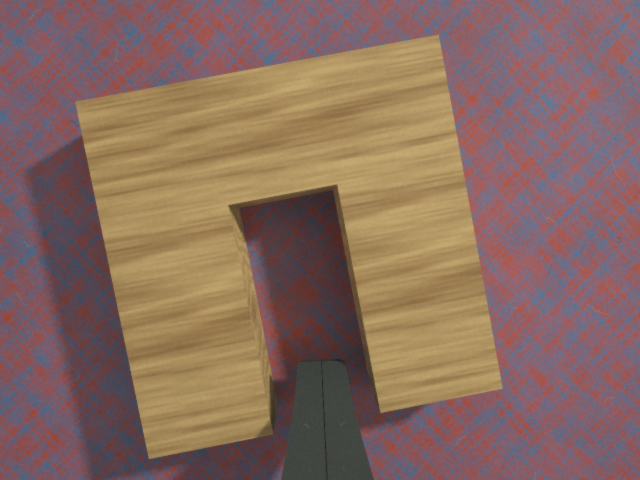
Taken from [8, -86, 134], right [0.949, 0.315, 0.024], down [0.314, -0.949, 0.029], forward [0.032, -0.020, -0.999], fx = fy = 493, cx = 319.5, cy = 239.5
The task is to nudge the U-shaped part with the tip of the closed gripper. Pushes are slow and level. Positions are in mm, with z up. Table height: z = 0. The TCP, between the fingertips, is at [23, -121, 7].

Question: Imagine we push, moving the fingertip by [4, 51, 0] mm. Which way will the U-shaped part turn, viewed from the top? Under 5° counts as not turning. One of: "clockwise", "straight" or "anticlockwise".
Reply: anticlockwise

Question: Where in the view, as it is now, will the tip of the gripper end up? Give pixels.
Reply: [397, 187]

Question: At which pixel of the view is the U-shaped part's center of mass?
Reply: [291, 232]

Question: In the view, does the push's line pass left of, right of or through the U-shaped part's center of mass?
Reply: Right of it
